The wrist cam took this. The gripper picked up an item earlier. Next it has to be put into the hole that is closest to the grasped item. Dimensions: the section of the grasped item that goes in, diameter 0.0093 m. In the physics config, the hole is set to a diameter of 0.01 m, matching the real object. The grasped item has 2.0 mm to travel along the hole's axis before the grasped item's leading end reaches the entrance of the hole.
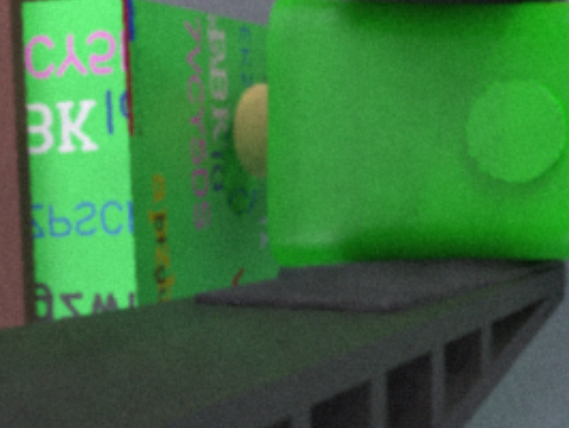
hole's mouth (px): (239, 169)
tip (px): (256, 130)
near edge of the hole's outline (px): (221, 171)
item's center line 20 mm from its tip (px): (443, 130)
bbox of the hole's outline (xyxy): [221, 120, 256, 219]
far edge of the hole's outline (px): (256, 168)
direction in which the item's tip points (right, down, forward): [-0.92, 0.00, 0.38]
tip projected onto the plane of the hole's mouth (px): (237, 132)
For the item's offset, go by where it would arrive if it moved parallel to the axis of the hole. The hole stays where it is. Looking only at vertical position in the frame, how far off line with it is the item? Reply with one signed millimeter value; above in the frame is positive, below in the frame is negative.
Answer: +4 mm
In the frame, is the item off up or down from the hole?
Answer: up
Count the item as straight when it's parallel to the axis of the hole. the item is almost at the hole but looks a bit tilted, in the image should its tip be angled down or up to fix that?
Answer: its tip should be angled down.
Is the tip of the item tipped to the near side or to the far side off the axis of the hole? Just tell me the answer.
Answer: far side
